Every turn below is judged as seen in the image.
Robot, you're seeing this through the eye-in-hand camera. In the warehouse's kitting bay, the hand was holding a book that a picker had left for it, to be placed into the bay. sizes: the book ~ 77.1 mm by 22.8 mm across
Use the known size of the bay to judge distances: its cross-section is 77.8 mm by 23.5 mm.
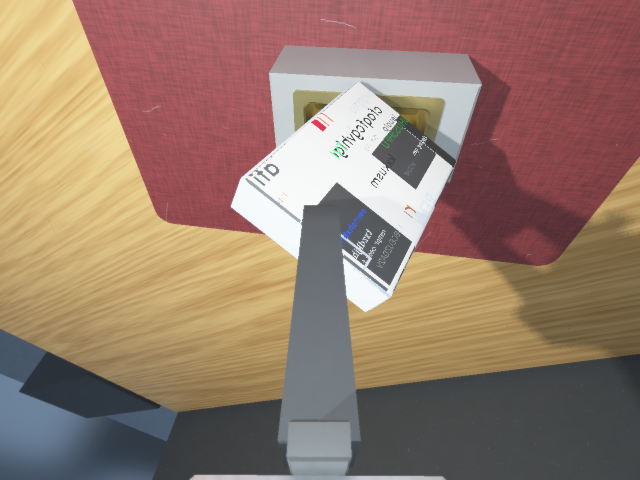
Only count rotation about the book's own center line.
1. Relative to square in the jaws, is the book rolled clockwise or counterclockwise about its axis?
clockwise
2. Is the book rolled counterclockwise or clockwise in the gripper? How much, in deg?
clockwise, 26°
